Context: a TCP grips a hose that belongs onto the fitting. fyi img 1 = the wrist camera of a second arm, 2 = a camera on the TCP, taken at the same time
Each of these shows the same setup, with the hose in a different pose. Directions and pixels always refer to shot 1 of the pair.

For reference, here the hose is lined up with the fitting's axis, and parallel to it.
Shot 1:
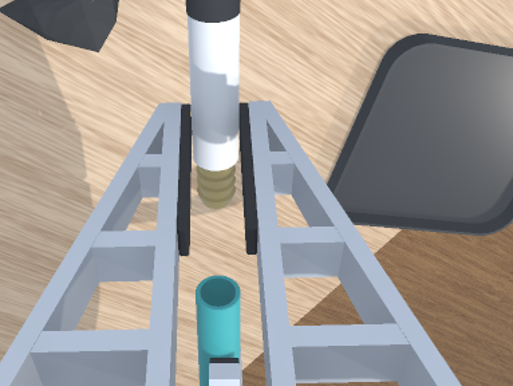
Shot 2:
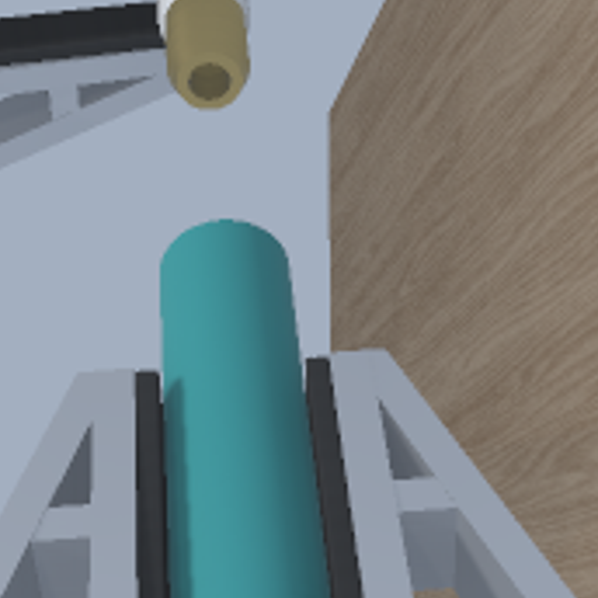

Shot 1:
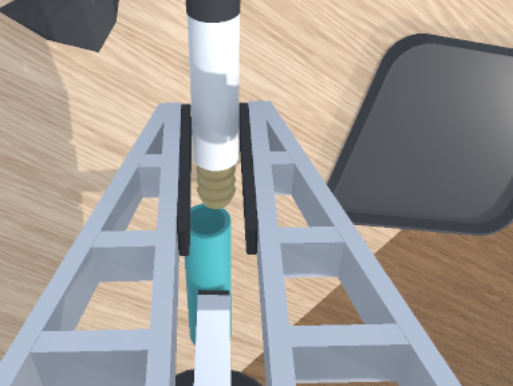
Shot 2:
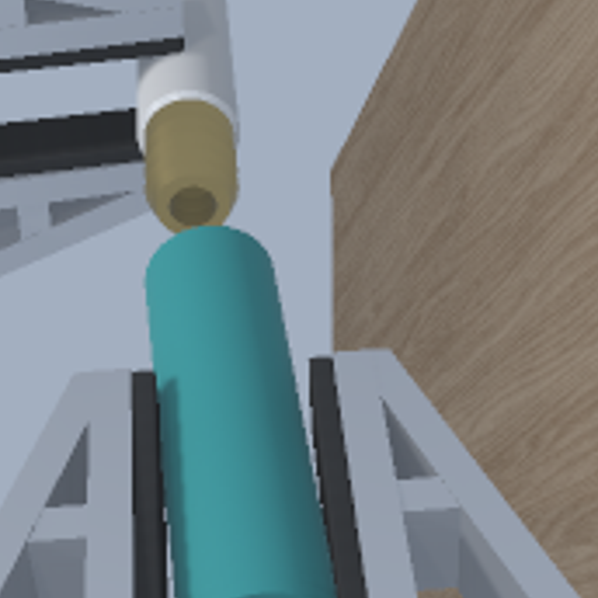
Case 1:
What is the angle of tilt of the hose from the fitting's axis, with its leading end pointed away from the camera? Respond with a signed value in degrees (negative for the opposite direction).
-3
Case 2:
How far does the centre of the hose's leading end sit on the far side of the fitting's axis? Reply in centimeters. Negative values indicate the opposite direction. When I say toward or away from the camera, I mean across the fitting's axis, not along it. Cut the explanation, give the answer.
0.12
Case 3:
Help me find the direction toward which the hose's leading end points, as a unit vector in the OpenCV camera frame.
[-0.02, -0.81, -0.59]
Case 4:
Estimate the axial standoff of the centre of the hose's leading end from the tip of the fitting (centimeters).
0.81

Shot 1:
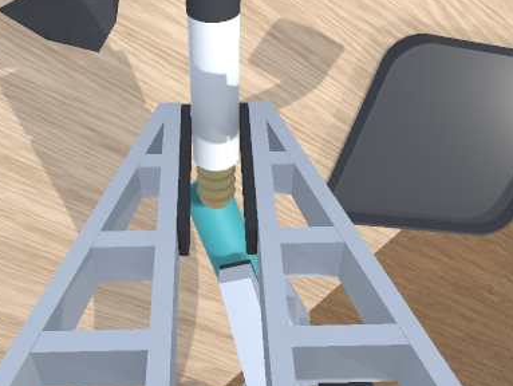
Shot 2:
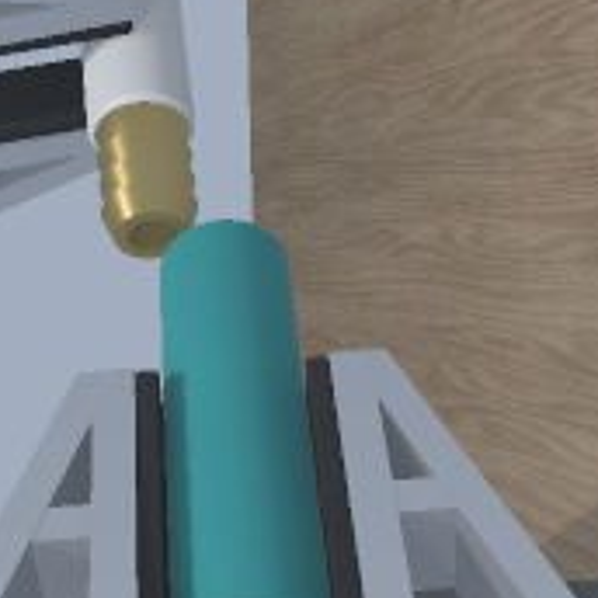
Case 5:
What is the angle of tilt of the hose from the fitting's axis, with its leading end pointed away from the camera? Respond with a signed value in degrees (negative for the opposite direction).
3
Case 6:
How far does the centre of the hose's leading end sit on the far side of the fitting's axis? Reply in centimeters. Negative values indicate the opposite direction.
0.65
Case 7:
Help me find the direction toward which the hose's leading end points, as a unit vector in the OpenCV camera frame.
[-0.30, -0.82, -0.49]
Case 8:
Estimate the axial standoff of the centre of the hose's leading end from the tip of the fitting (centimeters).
0.29

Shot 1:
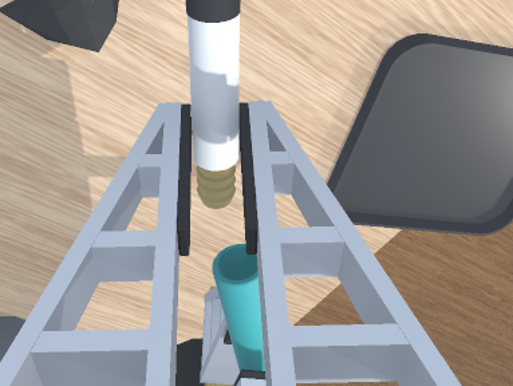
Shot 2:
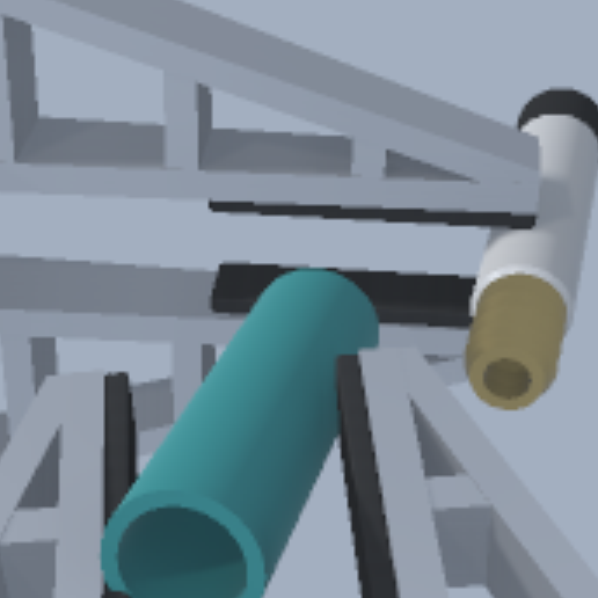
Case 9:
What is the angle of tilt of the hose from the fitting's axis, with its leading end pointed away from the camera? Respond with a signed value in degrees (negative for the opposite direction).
0
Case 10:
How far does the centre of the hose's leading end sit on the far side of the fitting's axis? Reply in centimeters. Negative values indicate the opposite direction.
-1.81
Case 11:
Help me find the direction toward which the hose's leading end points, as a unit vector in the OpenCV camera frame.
[-0.18, -0.82, -0.54]
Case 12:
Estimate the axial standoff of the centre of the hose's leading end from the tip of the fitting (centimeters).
0.27

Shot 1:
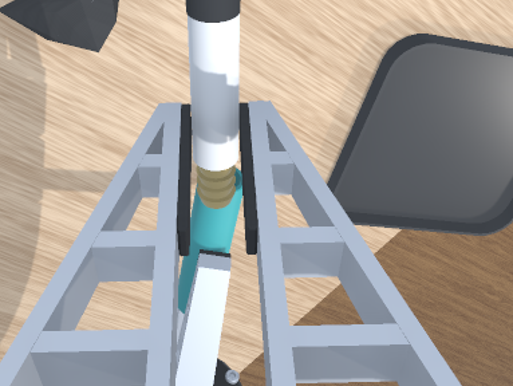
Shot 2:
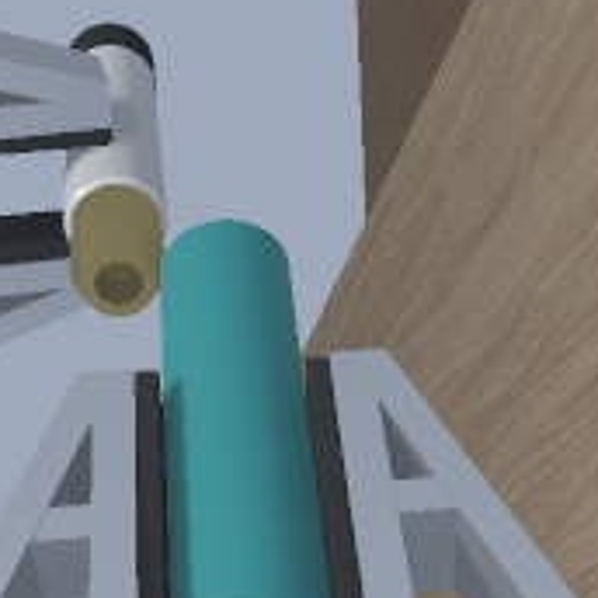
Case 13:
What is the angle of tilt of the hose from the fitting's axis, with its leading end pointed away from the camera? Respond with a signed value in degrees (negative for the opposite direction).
2
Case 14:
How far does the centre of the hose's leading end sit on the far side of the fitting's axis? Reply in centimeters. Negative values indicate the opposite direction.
1.00
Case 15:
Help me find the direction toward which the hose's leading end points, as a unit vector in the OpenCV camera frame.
[0.16, -0.84, -0.52]
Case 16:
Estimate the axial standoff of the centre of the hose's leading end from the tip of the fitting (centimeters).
0.15

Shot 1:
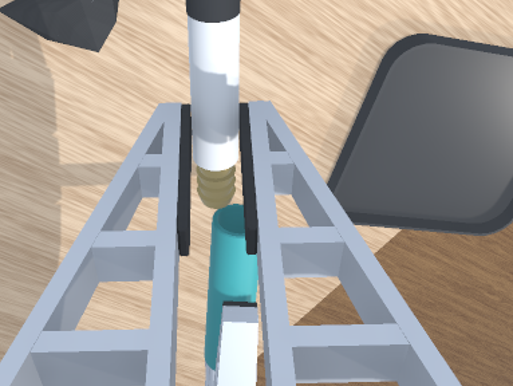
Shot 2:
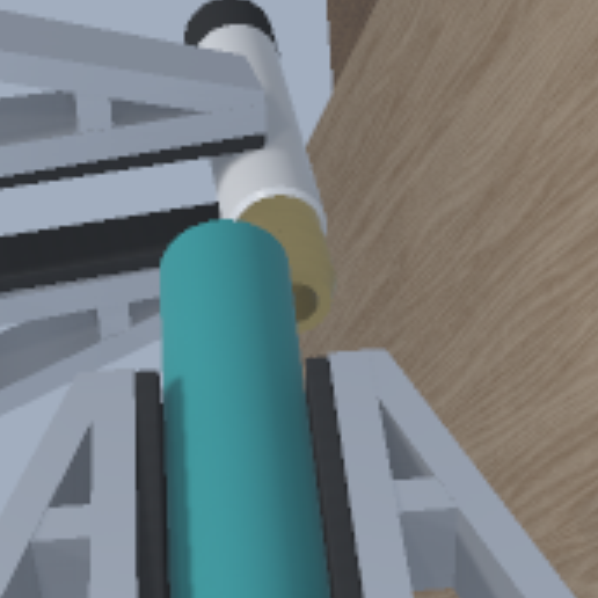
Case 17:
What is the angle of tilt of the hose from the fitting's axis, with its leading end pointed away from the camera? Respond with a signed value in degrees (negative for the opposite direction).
4
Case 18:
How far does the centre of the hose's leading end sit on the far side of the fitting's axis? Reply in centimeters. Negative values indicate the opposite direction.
-0.65
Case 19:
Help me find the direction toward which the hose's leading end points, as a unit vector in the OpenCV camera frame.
[0.05, -0.87, -0.50]
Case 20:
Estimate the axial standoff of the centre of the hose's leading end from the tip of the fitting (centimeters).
0.07
